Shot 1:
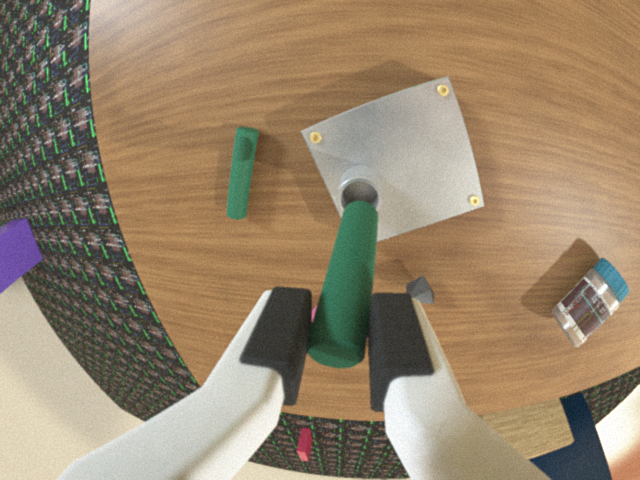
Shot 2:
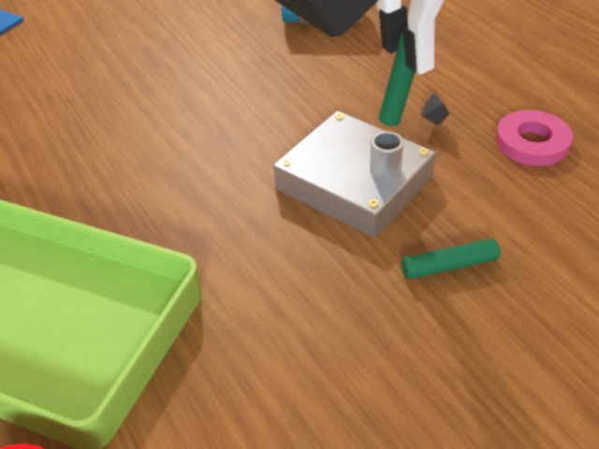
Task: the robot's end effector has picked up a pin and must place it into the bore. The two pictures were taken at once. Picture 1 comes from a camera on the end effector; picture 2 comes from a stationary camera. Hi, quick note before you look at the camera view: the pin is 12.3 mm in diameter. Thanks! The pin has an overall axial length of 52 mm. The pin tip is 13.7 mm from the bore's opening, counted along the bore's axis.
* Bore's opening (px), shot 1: (359, 199)
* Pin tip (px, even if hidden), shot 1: (360, 215)
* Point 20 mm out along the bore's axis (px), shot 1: (358, 220)
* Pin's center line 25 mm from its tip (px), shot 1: (352, 265)
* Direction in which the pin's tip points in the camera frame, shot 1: [0.21, -0.61, 0.76]
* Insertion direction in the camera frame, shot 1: [0.15, -0.47, 0.87]
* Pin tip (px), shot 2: (389, 120)
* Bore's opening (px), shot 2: (387, 141)
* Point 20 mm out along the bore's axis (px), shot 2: (389, 112)
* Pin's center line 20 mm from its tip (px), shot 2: (397, 90)
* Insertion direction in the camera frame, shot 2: [0.03, 0.70, 0.71]
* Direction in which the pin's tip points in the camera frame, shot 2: [-0.15, 0.71, 0.69]
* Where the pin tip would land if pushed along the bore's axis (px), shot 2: (387, 140)
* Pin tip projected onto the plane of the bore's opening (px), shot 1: (361, 201)
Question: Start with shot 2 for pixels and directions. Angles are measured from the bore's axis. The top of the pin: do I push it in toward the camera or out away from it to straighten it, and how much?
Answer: In toward the camera, 3 degrees
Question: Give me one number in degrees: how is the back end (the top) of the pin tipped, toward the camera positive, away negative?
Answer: -3°
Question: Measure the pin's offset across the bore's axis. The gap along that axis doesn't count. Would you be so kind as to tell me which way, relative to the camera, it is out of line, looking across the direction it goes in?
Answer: Away from the camera
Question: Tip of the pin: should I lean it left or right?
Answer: Right.
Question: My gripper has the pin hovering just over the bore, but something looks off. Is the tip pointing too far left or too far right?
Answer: Too far left.
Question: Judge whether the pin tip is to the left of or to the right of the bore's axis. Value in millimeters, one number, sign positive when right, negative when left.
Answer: 0.2
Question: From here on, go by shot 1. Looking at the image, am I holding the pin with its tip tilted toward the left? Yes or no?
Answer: No
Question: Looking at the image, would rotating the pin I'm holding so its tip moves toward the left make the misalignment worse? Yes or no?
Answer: No
